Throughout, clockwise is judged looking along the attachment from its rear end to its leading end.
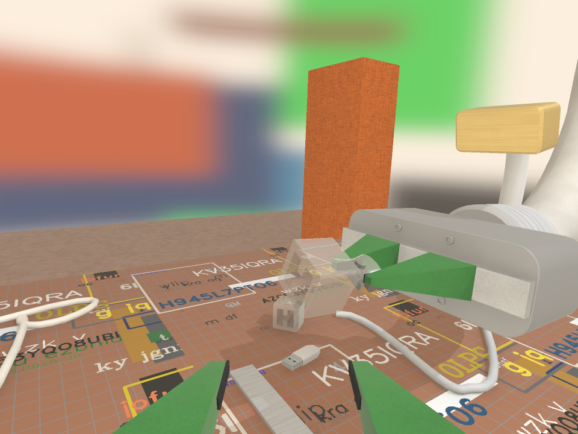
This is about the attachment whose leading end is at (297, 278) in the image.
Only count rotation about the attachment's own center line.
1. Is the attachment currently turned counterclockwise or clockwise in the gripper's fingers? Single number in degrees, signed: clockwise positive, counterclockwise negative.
-25
